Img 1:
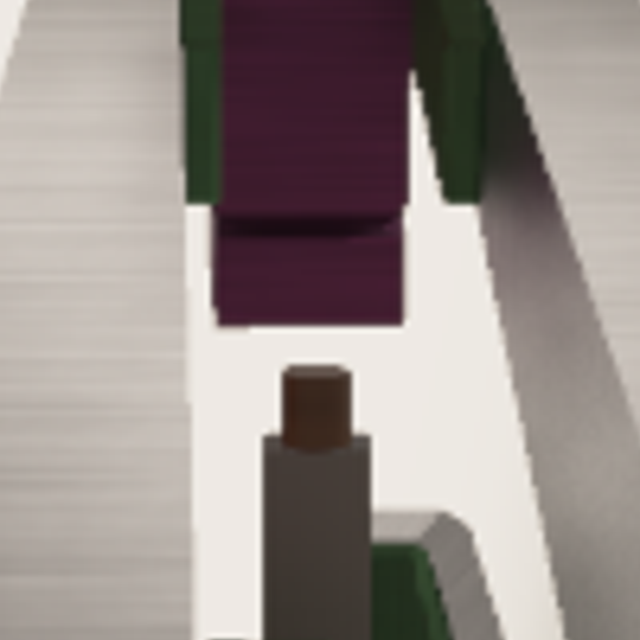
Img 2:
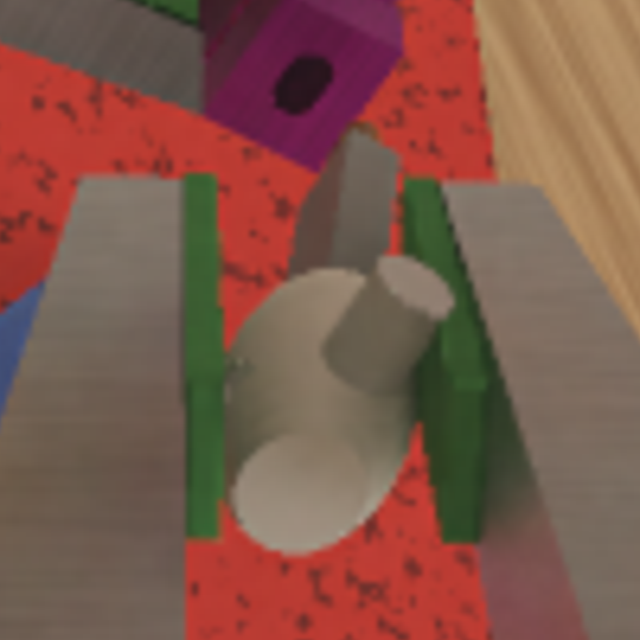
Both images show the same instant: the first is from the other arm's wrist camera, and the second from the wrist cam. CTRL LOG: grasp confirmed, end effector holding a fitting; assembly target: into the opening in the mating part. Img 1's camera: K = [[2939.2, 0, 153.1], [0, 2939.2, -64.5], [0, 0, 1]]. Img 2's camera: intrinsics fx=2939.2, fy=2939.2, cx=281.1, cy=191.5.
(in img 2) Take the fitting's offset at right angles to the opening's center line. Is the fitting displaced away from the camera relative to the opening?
Yes
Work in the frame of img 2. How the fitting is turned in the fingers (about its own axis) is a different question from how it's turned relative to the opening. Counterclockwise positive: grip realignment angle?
+27°
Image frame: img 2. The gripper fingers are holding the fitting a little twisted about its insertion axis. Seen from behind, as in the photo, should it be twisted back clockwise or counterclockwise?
Counterclockwise
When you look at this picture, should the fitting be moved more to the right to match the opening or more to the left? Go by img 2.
left
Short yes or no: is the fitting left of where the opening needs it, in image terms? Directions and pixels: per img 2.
No
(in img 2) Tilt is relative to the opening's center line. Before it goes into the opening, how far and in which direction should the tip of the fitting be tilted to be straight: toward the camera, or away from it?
5° toward the camera
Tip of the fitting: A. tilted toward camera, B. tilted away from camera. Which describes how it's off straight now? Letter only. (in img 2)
B
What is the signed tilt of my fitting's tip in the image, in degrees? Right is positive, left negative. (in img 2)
6°
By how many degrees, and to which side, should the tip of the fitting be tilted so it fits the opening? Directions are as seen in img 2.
6° to the left
